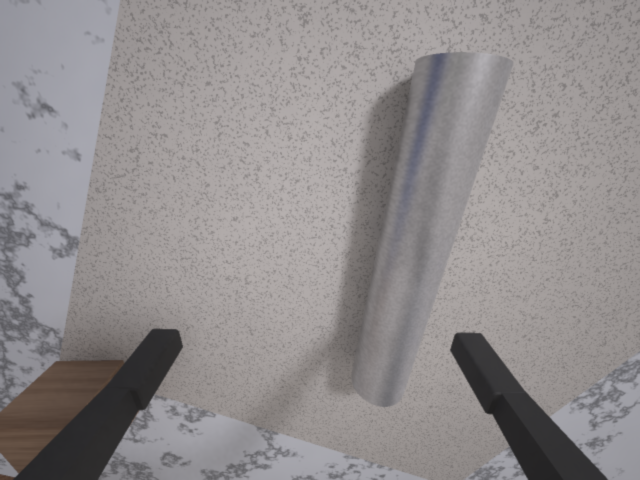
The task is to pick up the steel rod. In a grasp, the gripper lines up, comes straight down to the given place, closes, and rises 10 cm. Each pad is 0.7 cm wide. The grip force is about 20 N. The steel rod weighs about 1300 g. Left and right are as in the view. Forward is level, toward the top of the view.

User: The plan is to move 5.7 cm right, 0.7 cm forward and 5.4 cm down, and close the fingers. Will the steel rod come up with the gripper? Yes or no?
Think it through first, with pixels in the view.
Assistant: Open fingertips: (329, 255) and (514, 258)
Their height above the table: 1.1 cm
Way in: clear.
The fingers overlap it by 2.4 cm from their tips.
Width at the pads: 3.5 cm
Once gripped, the pads press on it about 5° from head-on.
Weight: about 1300 g
Center of mass: (408, 263), 0.1 cm horizontally from the middle of where it's gripped
The pads can hold that.
Answer: Yes
